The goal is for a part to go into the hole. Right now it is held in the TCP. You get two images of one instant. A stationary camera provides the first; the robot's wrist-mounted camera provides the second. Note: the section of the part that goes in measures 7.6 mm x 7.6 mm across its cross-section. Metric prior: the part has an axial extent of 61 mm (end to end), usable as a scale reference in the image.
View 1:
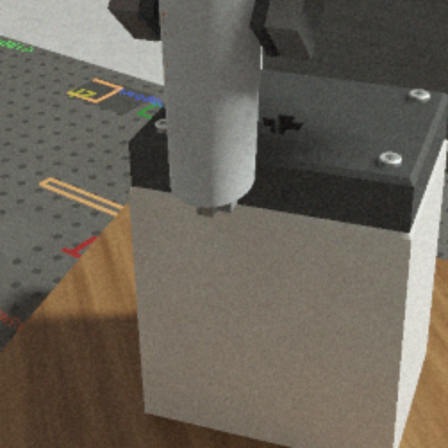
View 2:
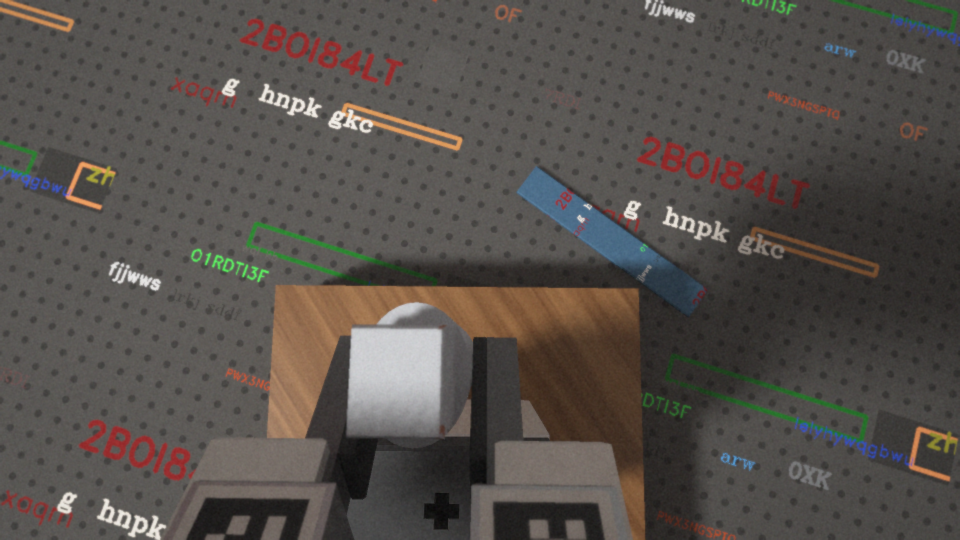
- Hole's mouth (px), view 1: [281, 123]
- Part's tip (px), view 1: [212, 204]
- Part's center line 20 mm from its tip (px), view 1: [212, 99]
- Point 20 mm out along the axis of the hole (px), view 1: [282, 28]
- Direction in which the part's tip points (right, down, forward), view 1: [-0.01, 0.85, 0.53]
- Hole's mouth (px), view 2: [441, 511]
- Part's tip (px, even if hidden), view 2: [449, 360]
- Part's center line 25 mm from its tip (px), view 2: [436, 365]
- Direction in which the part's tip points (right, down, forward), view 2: [0.04, 0.15, 0.99]
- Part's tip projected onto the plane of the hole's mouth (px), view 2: [450, 359]
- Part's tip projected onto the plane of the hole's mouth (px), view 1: [213, 210]
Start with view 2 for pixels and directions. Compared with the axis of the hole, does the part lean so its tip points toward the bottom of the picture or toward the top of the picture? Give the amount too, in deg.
2° down
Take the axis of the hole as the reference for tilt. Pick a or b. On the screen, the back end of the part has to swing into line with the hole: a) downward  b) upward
a
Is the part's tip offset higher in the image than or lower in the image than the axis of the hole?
Higher
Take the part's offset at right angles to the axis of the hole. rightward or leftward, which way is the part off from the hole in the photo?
rightward
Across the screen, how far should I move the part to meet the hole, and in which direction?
1.7 mm to the left
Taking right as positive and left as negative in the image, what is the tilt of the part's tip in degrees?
2°
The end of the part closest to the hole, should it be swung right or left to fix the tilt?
It should be swung left.
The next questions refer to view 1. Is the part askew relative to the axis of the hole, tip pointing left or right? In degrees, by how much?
1° left
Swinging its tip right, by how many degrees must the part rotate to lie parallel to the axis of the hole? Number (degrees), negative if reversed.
1
